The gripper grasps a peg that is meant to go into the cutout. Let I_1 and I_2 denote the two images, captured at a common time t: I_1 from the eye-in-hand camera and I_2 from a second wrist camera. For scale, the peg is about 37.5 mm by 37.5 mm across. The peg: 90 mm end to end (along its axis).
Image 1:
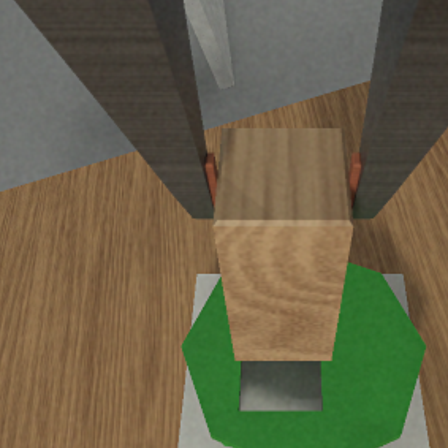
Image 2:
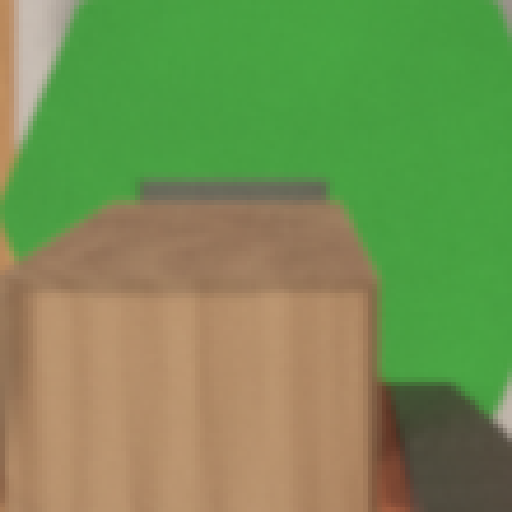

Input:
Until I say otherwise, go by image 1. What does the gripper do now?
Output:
Move the peg 0.11 cm left. Then slide it straight in.
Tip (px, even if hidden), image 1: [283, 319]
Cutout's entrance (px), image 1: [281, 370]
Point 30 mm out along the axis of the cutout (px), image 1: [280, 342]
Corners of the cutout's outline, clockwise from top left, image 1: [242, 334], [319, 334], [323, 411], [238, 411]
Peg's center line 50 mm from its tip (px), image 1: [283, 251]
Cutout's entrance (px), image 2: [234, 275]
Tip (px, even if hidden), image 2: [227, 315]
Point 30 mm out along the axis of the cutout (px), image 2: [227, 294]
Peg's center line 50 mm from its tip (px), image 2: [210, 381]
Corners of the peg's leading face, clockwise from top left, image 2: [120, 209], [333, 208], [334, 417], [125, 417]
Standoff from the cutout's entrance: 5.20 cm
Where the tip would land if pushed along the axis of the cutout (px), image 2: [239, 276]
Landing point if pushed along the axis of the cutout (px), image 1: [283, 371]
